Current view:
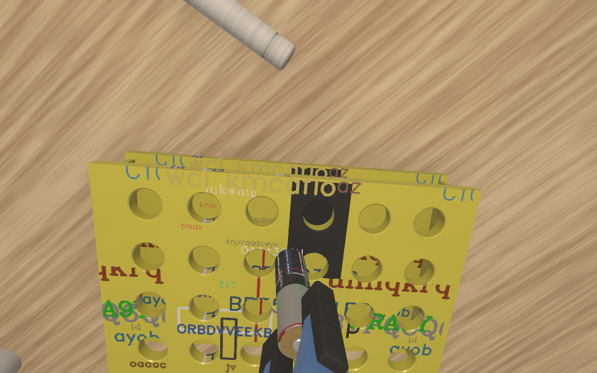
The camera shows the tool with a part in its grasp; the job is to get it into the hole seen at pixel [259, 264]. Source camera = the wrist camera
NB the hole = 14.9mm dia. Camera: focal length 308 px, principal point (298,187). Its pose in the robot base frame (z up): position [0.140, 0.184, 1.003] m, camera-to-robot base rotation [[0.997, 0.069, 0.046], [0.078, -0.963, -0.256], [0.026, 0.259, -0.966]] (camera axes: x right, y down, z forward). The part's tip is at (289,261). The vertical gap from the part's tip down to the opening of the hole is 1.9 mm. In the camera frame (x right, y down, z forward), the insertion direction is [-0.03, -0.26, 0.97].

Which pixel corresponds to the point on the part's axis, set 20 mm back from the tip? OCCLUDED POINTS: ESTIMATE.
(292,287)
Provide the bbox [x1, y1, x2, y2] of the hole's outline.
[244, 250, 274, 277]
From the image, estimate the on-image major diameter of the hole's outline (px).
30
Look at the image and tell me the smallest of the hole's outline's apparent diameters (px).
27
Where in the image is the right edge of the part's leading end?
(304,262)
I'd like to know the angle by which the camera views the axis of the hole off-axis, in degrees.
29
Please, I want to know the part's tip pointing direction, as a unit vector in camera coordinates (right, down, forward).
[-0.09, -0.31, 0.95]
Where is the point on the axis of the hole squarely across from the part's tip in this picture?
(258,266)
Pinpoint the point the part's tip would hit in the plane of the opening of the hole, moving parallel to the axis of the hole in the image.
(289,259)
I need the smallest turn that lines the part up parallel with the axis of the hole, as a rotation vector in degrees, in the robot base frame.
[-3, -4, 0]
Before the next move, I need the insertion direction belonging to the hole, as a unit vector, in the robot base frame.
[0.00, 0.00, -1.00]
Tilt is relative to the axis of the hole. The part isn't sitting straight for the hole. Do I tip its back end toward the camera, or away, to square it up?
Toward
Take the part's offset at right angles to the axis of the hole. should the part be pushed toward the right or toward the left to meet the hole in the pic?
toward the left
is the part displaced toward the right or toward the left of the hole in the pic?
toward the right
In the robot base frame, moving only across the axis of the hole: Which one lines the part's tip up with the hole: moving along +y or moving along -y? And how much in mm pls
3 mm -y
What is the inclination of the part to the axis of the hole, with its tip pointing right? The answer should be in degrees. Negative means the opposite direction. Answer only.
-4
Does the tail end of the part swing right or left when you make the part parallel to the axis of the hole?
Left
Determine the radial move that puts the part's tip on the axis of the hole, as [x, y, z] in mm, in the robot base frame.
[-14.6, -3.3, 0.0]
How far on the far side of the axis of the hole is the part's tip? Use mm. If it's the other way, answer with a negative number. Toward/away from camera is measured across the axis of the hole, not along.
-4
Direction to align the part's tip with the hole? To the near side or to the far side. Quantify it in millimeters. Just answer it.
4 mm to the far side
